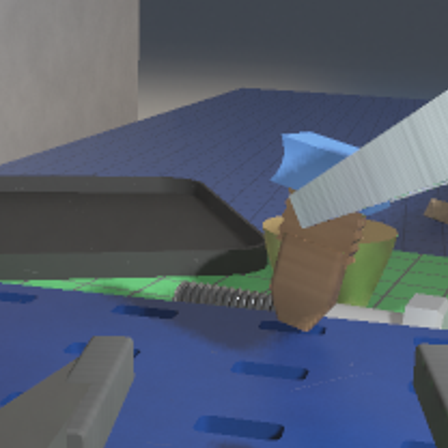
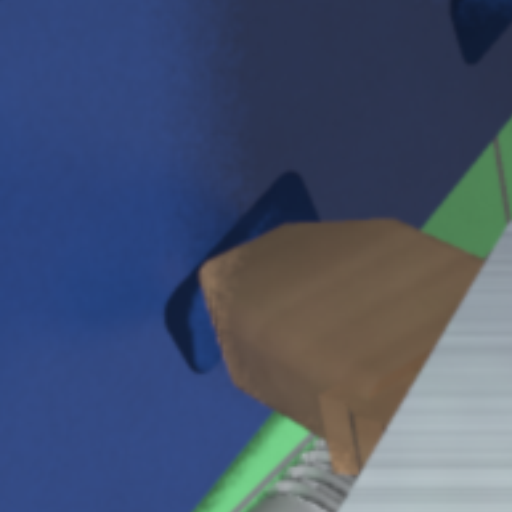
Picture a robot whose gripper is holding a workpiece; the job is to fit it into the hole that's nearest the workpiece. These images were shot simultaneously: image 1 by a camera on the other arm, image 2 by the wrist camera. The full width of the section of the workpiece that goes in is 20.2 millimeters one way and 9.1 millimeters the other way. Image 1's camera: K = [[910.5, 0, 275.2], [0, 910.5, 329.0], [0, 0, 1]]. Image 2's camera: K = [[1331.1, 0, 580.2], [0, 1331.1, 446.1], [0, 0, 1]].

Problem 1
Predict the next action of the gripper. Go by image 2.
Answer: Tilt the workpiece's rear end 9 deg up in the image and 8 deg away from the camera, pivoting on its leading end. Turn it 14 deg counterclockwise, as seen from its rear end. Move the workpiece 1.9 mm away from the camera. Then guide it straight in.
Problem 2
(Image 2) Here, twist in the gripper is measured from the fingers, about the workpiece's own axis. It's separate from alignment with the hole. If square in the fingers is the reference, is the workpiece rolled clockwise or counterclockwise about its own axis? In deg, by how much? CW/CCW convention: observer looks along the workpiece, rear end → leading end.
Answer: counterclockwise, 1 deg
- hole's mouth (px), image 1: (292, 327)
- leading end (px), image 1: (294, 323)
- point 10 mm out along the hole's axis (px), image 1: (294, 296)
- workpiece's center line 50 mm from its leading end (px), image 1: (339, 166)
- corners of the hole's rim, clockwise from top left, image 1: (262, 319), (327, 326), (323, 336), (256, 328)
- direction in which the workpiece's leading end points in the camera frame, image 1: [-0.25, 0.90, 0.35]
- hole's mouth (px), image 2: (247, 271)
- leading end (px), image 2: (251, 266)
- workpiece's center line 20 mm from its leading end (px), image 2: (404, 345)
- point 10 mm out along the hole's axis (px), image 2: (333, 294)
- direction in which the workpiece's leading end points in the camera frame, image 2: [-0.75, -0.40, 0.53]
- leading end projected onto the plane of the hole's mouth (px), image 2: (235, 262)
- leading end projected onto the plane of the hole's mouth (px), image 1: (294, 329)
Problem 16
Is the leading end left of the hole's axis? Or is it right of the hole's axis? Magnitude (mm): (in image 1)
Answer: right, 0.5 mm
